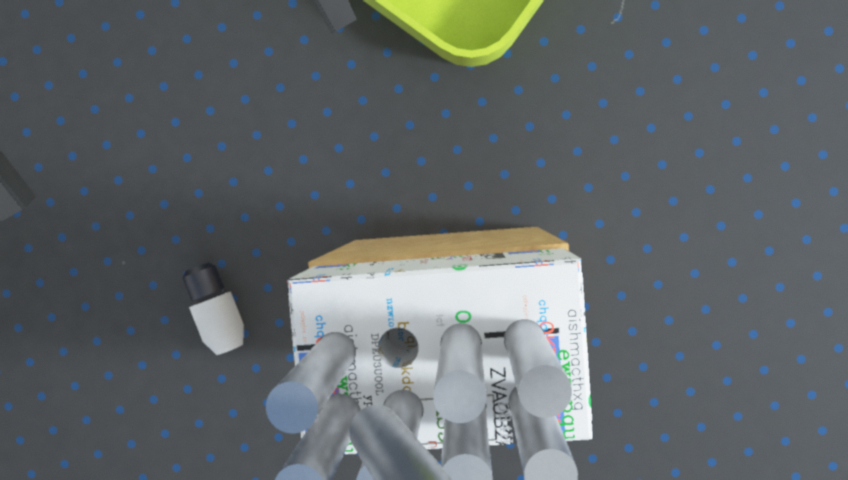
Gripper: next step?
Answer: Tilt the held rod's rear end 18° to the left, pivoting on its leading end. Shift the held rod 5.4 mm toward the top of the picture. Then slide it straight in.
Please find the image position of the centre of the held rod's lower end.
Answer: x=375, y=430
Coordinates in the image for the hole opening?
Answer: x=398, y=347
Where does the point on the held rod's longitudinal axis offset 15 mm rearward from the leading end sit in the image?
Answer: x=393, y=456
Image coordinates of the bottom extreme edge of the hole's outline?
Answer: x=398, y=368
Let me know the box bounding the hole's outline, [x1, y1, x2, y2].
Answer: [377, 327, 418, 368]
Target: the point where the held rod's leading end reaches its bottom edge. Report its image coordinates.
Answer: x=375, y=456
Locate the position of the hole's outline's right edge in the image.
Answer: x=418, y=348
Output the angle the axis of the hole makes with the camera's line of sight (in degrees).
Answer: 12°
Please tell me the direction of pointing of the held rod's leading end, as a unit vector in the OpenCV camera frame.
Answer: [-0.26, -0.06, 0.96]
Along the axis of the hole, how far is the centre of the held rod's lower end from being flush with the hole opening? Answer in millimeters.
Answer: Hard to tell from nearly end-on: roughly 38 to 59 mm. A side view would help.
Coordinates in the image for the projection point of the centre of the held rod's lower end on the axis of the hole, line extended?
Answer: x=375, y=401
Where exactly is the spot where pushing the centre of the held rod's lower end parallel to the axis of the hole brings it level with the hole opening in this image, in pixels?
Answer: x=397, y=369
